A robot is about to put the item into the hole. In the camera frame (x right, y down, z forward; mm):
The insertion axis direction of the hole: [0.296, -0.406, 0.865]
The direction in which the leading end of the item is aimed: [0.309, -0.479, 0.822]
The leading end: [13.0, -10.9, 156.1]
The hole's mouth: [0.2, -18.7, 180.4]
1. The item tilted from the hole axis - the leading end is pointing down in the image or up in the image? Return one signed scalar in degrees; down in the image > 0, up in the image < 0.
-5

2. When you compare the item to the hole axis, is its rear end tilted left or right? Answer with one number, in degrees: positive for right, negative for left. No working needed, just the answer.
-1

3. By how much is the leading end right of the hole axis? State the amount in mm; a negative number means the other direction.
20

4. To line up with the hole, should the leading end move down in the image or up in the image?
down
